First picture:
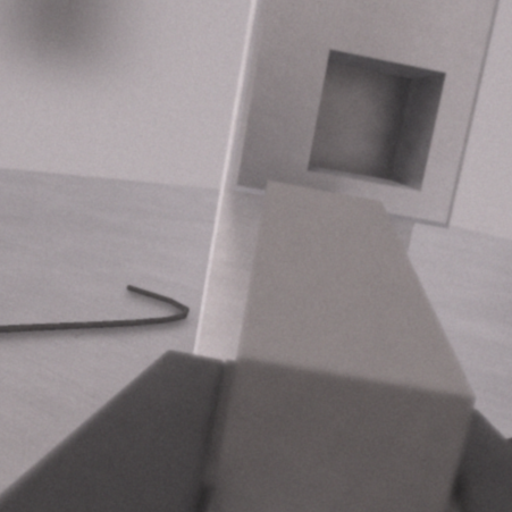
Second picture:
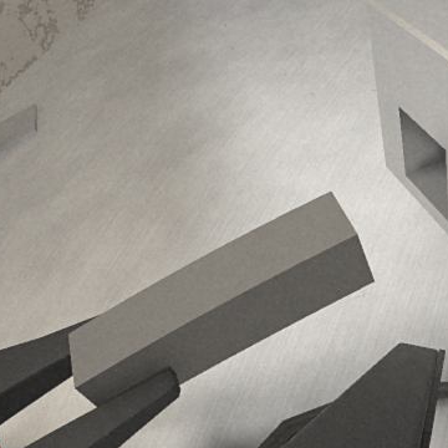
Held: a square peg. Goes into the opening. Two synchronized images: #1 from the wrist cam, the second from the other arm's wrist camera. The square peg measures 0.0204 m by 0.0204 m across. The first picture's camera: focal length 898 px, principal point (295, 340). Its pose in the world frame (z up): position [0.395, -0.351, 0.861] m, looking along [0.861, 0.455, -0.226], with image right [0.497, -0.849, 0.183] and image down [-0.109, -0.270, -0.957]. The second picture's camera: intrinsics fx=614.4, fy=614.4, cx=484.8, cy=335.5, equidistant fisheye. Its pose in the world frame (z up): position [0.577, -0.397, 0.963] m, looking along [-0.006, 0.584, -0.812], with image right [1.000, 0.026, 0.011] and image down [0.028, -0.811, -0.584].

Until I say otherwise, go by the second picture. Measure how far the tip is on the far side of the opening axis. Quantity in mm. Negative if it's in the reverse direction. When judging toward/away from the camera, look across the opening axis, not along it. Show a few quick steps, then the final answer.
Tip at (353, 236), opening at (423, 163)
Gap along the axis ≈ 19.1 mm
Pushed straight in, it lands at (411, 210)
Its miss has a component of 29.1 px farther from the camera
Scale that way ≈ 1.23 px/mm
Offset = 29.1 / 1.23 = 23.7 mm
=> 23.7
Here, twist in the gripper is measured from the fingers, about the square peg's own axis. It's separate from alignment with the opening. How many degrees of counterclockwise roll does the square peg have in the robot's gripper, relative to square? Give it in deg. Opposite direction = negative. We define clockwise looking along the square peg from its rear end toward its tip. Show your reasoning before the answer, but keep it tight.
Across its tip, its midline runs from (343, 211) to (361, 259)
Square in the fingers, that would run from (344, 211) to (361, 258)
So it's rolled about 1° counterclockwise
=> 1
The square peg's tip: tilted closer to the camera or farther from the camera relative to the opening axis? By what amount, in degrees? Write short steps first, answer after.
If it were straight, the square peg would be seen about 78° from end-on
It's seen about 85° from end-on
Its rear end leans 85 - 78 = 7° farther from the camera, so its tip points closer to the camera
=> Closer, 7°
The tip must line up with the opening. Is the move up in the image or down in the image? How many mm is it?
Up, 10.4 mm
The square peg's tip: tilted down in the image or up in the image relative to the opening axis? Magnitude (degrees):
Up, 2°
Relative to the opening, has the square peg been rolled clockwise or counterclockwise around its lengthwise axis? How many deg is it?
0°
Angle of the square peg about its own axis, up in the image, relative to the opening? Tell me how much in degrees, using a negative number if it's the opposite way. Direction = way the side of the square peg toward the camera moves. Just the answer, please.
0
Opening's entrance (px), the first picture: (376, 122)
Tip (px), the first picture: (313, 246)
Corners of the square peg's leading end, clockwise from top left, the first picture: (267, 180), (381, 201), (357, 309), (248, 290)
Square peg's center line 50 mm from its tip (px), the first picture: (321, 339)
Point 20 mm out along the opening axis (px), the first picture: (396, 123)
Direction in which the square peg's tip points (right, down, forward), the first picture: [0.00, -0.33, 0.94]
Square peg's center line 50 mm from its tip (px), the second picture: (197, 317)
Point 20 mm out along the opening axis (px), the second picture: (353, 193)
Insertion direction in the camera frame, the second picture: [0.83, -0.45, 0.33]
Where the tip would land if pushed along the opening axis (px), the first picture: (303, 232)
